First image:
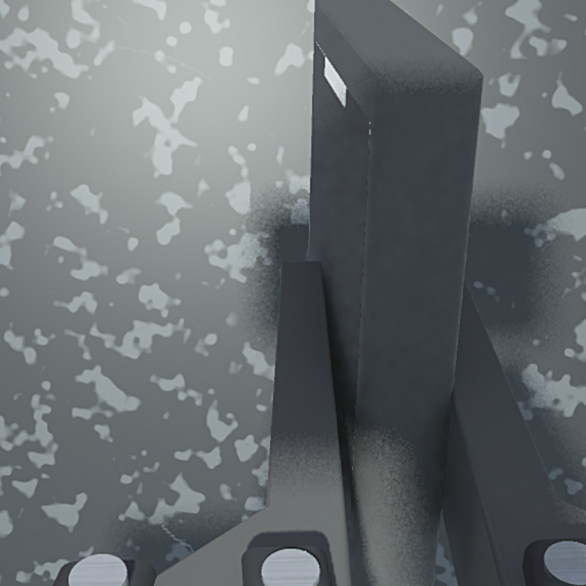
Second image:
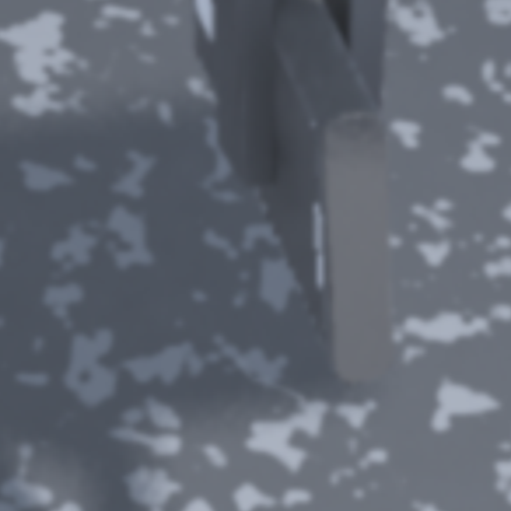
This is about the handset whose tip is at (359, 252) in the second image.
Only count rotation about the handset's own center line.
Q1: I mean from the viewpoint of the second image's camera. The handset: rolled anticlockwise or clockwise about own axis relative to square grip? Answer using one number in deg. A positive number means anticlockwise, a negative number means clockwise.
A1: 5
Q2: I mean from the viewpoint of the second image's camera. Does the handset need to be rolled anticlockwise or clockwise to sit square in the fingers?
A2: clockwise
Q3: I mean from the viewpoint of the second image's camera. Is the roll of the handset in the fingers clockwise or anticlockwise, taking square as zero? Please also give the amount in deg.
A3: anticlockwise, 5°
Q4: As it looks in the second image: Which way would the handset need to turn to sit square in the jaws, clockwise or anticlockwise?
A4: clockwise
